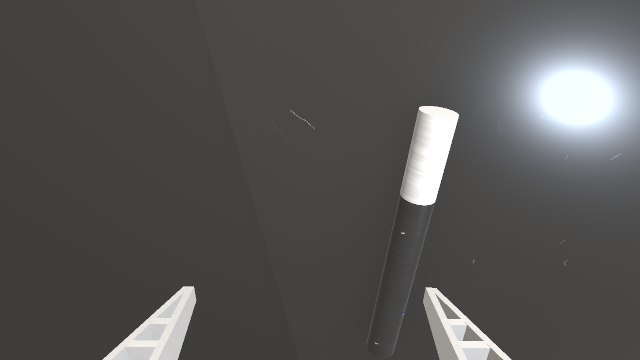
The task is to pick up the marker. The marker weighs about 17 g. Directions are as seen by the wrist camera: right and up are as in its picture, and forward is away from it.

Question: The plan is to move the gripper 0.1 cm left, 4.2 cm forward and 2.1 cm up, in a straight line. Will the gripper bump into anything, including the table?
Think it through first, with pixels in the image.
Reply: Path of the gripper's tip: [310, 294] to [311, 221]
Height above the table: 5.6 cm to 0.9 cm
After 4.1 cm, a finger hits the marker at [407, 235].
Answer: Yes.
